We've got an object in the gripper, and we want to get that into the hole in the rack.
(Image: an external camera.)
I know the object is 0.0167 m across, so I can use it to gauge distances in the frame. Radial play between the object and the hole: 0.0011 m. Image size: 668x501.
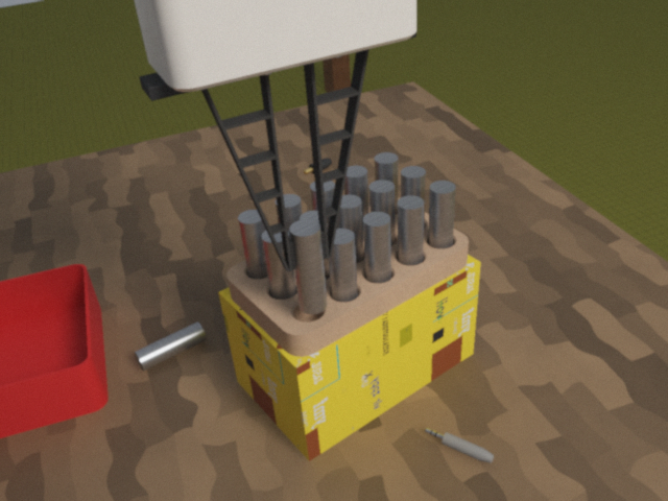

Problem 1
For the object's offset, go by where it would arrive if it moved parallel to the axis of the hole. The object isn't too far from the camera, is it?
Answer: No, it isn't.

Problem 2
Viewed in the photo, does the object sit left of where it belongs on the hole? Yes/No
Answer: No

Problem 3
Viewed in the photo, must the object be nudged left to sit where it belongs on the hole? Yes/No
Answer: Yes
